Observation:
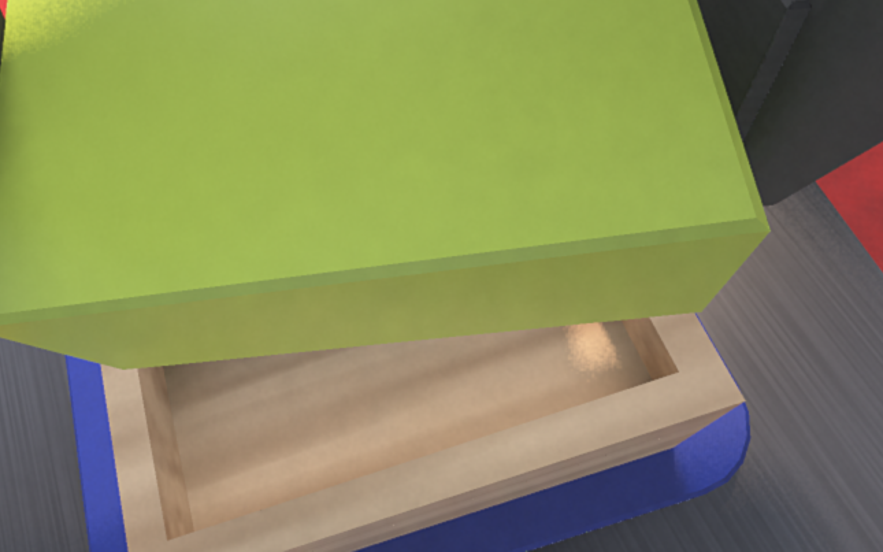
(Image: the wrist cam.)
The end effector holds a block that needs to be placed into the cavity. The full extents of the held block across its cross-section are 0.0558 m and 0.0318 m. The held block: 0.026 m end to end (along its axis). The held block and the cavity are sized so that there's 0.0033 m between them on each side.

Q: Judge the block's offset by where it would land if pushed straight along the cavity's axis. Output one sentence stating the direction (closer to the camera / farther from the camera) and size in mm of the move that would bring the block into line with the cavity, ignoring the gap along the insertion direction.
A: Move it 4.0 mm closer to the camera.
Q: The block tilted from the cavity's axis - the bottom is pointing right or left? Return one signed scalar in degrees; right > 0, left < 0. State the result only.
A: 7
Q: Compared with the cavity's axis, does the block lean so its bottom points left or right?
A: Right
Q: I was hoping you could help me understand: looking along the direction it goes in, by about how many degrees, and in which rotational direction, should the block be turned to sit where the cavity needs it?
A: 14° counterclockwise
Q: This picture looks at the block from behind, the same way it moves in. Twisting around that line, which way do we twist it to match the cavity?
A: Counterclockwise.
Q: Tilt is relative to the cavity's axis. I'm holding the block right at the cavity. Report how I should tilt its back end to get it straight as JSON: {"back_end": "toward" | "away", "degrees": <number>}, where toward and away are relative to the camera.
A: {"back_end": "away", "degrees": 4}
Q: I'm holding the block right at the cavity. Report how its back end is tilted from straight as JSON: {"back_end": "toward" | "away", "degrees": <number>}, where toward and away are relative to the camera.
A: {"back_end": "toward", "degrees": 4}
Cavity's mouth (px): [365, 305]
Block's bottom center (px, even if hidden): [369, 191]
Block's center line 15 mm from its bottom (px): [334, 136]
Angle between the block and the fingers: 22 degrees
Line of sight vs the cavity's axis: 18 degrees
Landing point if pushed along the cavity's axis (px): [390, 265]
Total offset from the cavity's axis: 6.1 mm
